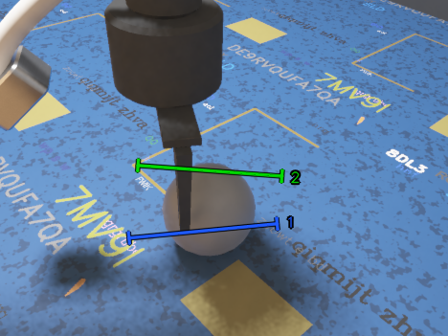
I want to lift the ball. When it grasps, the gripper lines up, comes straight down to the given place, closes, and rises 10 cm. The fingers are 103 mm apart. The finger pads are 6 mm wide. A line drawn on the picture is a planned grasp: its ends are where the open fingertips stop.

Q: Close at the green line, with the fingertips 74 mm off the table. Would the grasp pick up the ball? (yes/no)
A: no
